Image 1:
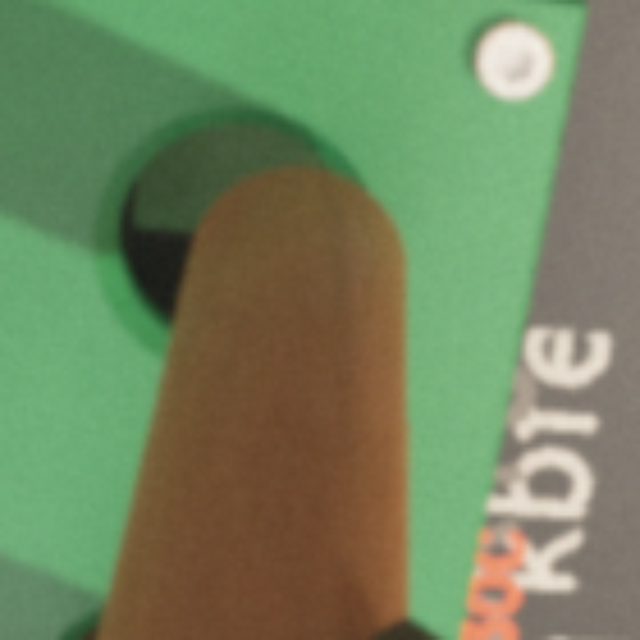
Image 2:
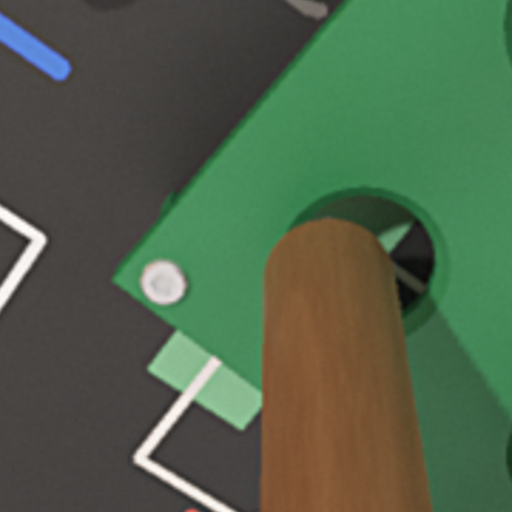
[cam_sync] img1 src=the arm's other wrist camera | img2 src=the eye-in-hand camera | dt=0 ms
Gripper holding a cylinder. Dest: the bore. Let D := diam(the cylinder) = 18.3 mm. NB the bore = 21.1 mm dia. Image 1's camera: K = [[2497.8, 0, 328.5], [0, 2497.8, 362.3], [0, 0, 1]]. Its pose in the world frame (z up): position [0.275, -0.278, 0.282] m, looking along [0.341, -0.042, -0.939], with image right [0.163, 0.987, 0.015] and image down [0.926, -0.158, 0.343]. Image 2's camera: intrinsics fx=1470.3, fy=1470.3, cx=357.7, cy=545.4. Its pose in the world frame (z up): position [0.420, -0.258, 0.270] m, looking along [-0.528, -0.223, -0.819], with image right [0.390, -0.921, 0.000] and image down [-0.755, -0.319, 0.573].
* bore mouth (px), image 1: (236, 246)
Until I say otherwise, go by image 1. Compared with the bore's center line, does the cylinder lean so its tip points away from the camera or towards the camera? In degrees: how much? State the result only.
towards, 1°
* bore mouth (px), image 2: (363, 269)
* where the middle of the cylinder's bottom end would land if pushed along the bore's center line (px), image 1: (299, 238)
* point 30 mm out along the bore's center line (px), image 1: (228, 364)
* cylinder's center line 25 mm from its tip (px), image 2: (334, 359)
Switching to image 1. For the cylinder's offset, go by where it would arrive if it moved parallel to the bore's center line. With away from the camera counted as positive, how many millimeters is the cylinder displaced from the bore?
-0.9 mm
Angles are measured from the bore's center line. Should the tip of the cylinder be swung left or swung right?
It should be swung left.
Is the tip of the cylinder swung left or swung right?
It's swung right.
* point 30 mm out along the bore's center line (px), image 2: (364, 368)
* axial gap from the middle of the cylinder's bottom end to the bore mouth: 7.0 mm
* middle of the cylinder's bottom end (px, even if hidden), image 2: (328, 275)
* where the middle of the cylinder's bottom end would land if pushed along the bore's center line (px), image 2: (329, 254)
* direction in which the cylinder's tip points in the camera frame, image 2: [-0.05, -0.58, 0.82]
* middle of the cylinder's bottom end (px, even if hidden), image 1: (299, 263)
